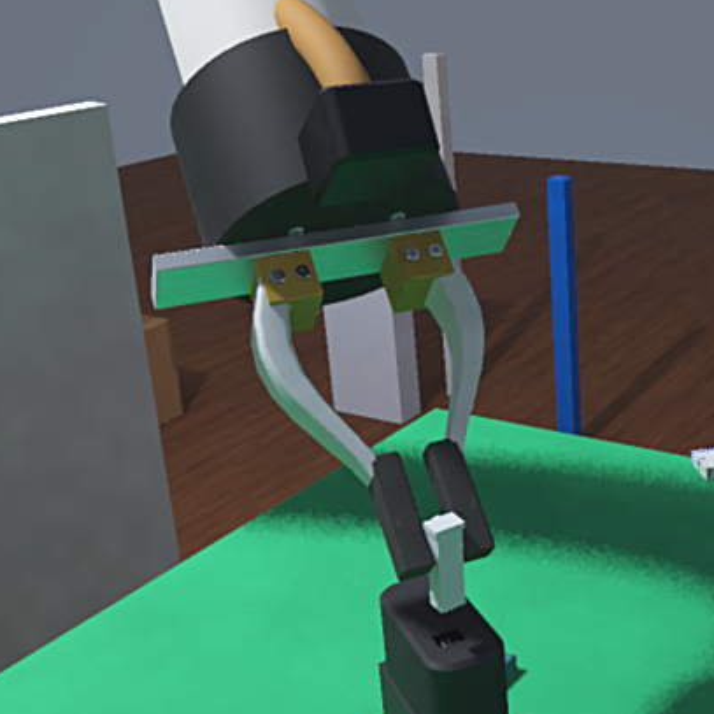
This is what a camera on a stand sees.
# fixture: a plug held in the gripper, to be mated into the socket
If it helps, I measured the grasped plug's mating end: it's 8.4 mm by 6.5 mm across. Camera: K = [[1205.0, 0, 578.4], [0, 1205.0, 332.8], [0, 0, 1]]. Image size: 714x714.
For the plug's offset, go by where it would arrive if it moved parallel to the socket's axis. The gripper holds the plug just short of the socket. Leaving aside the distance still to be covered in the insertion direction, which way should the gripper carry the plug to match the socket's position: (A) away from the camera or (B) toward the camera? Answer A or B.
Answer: A

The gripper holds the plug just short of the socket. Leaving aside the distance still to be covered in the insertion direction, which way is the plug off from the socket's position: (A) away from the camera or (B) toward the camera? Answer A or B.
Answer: B

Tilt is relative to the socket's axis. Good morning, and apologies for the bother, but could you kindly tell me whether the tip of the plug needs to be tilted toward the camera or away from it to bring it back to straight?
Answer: Toward

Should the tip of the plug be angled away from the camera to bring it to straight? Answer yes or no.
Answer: no

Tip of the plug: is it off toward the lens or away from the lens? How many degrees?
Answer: Away from the lens, 3.1°
